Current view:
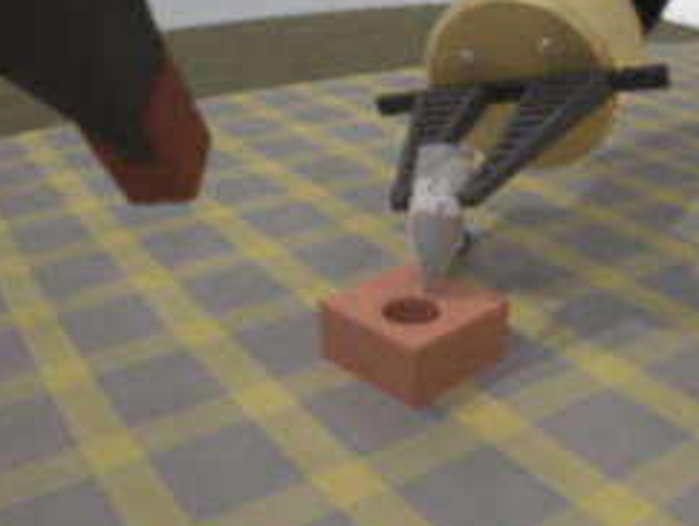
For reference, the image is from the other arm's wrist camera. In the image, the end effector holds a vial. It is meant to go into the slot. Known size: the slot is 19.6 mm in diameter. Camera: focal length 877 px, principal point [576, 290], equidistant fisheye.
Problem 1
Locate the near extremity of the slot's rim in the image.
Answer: [411, 323]
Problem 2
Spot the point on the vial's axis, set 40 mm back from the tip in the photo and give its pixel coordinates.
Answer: [445, 167]
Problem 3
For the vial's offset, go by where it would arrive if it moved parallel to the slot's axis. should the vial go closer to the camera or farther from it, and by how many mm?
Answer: closer to the camera, 10.4 mm
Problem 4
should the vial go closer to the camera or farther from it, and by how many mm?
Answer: closer to the camera, 10.4 mm
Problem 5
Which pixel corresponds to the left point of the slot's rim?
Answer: [381, 308]
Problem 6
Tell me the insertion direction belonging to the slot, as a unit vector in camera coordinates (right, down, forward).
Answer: [-0.09, 0.90, 0.44]
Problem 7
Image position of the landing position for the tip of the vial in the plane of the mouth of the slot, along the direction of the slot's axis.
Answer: [427, 294]
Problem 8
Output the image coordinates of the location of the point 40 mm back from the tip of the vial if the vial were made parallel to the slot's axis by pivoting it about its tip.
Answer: [430, 170]
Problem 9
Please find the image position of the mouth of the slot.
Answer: [411, 308]
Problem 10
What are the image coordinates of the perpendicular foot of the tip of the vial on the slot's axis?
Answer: [411, 300]
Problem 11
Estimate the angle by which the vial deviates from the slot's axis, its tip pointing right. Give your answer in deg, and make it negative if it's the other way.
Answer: -7
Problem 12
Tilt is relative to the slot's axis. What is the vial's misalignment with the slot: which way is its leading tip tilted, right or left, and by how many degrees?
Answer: Left, 7 degrees
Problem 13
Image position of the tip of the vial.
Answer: [427, 286]
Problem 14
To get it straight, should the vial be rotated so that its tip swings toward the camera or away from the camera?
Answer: Away from the camera
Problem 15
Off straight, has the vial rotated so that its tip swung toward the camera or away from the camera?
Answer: Toward the camera
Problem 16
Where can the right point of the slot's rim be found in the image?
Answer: [442, 309]
